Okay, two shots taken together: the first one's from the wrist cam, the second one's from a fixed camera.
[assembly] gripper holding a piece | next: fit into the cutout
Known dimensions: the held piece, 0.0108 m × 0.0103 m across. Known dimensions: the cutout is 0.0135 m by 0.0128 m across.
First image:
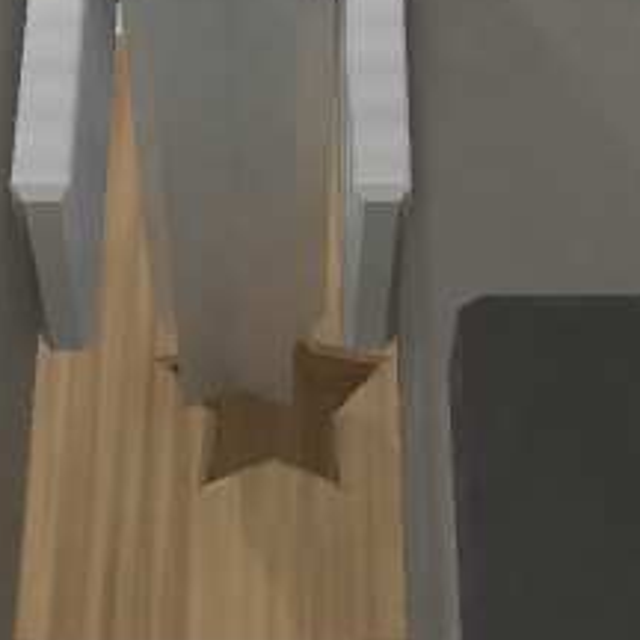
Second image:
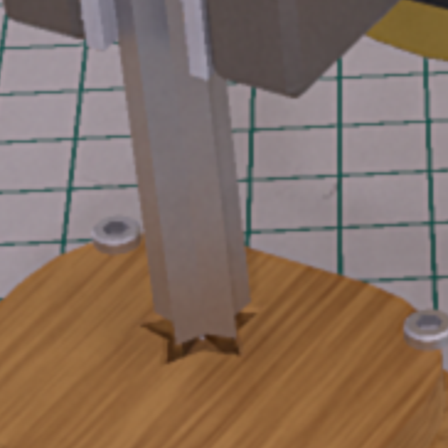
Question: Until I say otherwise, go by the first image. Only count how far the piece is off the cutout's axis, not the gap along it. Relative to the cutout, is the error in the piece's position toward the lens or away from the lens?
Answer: Away from the lens
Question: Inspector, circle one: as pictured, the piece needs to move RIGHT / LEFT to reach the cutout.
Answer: Right
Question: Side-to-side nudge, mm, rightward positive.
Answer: 2 mm
